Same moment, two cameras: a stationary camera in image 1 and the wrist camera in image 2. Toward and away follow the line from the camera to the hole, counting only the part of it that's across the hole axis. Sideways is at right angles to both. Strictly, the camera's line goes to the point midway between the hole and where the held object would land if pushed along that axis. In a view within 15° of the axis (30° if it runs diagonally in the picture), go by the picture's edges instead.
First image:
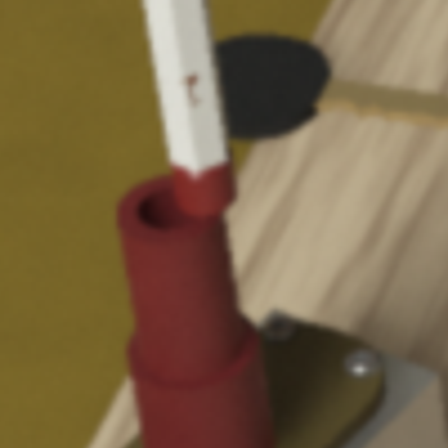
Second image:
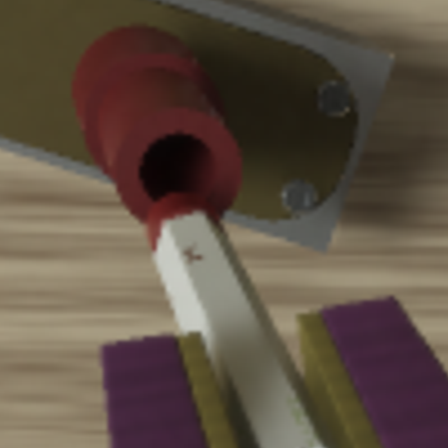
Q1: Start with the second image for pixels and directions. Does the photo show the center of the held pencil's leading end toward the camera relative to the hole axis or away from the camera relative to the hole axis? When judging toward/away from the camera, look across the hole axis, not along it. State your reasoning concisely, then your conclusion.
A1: The second image: leading end at (181, 225), hole at (178, 171)
The first image: leading end at (208, 201), hole at (169, 208)
Let g be the gap along the axis, d the offset away from the second image's camera, and s the offset to the right in the second image
s ≈ -2.5 mm
In the second image it looks 5.9 mm out along the axis: 0.28 g + 0.96 d + 0.02 s = 5.9
In the first image it looks 0.1 mm out along the axis: 0.78 g - 0.01 d + 0.62 s = 0.1
Solving: g = 2.2 mm, d = 5.6 mm
=> away
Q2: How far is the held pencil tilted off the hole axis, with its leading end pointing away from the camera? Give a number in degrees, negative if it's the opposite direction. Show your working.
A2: Leading end at (181, 225)
50 mm back along its center line: (250, 379)
If it were straight, that would be at (250, 379)
The difference has a component of 0.0 px away from the camera
At about 10.56 px/mm, that's 0.0 / 10.56 = 0.0 mm
Its rear end leans asin(0.0 / 50) = 0° that way
=> 0
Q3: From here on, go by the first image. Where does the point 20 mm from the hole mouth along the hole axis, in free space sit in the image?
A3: (151, 97)
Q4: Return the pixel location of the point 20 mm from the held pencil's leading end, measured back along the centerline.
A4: (190, 89)
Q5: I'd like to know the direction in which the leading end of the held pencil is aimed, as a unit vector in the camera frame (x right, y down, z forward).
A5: [0.11, 0.70, 0.71]
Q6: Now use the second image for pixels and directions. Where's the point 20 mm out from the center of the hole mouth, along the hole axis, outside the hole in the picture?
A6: (201, 217)
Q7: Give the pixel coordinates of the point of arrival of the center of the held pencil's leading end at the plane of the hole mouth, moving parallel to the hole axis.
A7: (179, 220)
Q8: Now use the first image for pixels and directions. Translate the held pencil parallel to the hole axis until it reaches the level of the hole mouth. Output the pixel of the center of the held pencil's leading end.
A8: (210, 213)
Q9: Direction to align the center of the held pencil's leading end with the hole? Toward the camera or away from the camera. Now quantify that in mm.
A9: away, 2.5 mm
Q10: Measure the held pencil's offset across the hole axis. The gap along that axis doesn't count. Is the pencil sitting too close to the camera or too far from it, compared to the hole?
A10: Too close
